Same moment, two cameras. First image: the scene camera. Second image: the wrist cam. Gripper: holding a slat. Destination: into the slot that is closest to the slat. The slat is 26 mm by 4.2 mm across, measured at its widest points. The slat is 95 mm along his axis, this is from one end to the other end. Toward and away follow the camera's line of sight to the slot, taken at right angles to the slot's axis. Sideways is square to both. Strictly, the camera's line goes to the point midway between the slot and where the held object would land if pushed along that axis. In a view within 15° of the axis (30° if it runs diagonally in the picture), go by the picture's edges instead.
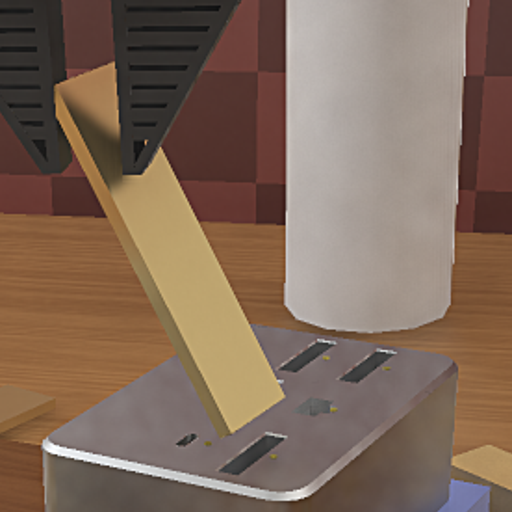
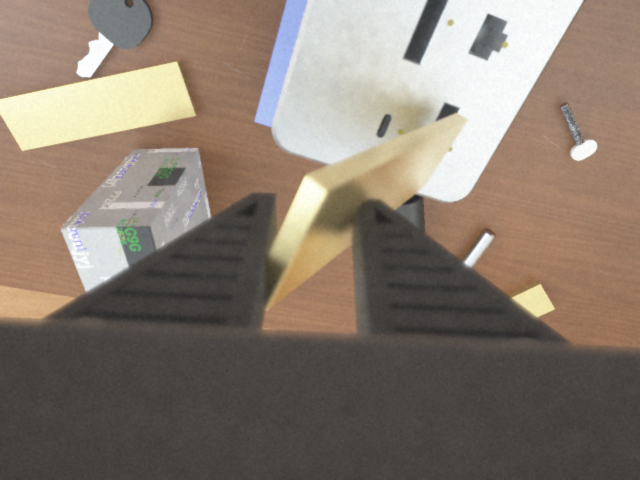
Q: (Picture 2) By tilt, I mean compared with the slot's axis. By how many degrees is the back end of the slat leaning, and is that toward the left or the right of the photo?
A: 17.1°, toward the left.

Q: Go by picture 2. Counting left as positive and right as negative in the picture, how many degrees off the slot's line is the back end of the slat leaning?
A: 17.1°

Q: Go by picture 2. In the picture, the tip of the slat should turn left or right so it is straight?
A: left

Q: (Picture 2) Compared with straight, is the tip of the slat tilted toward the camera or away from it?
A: The tip is tilted 26.1° away from the camera.

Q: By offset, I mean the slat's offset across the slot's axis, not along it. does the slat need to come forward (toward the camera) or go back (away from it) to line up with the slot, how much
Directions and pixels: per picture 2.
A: back, 0.7 mm

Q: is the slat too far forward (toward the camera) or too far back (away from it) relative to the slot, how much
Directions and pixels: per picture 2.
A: too far forward, 0.7 mm

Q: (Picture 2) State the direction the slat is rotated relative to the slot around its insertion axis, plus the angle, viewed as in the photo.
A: clockwise, 5.4°

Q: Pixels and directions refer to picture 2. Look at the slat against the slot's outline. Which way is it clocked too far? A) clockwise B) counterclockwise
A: A

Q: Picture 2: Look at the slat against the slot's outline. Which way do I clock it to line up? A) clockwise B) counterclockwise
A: B

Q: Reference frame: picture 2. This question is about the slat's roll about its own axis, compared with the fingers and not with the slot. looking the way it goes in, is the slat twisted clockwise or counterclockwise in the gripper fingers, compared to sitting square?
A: clockwise
